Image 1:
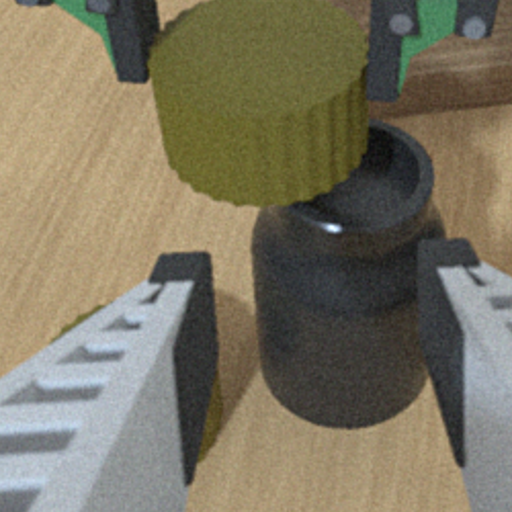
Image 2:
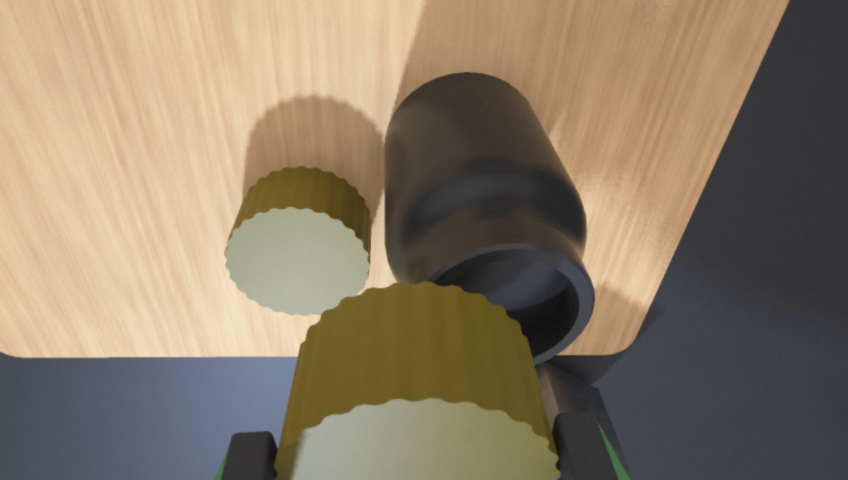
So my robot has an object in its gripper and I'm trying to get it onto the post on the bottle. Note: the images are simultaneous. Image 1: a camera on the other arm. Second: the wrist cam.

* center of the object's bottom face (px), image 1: (266, 136)
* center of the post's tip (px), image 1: (352, 168)
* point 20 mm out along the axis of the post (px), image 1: (354, 108)
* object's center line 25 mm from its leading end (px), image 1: (259, 52)
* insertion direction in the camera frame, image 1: [-0.04, 0.70, 0.72]
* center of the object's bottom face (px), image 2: (414, 368)
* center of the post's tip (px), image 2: (504, 317)
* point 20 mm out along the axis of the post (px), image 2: (522, 390)
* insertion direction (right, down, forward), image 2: [-0.05, -0.61, 0.79]
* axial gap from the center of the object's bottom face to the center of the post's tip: 11 mm
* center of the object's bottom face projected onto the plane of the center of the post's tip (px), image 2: (412, 329)
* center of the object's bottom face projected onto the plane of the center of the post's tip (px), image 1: (268, 169)
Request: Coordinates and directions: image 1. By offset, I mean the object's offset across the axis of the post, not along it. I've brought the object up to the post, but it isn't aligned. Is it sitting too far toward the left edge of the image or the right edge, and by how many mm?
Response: The left edge, 21 mm
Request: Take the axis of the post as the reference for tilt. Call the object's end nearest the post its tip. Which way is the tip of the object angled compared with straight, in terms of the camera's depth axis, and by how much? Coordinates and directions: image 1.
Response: Toward the camera, 2°
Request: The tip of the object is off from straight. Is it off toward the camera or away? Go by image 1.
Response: toward
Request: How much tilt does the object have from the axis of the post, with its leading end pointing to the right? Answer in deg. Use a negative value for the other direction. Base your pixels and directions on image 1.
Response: 1
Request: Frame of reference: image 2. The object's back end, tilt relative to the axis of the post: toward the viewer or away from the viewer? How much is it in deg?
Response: toward, 2°
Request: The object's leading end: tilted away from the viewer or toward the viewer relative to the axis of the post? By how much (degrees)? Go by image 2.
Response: away, 2°
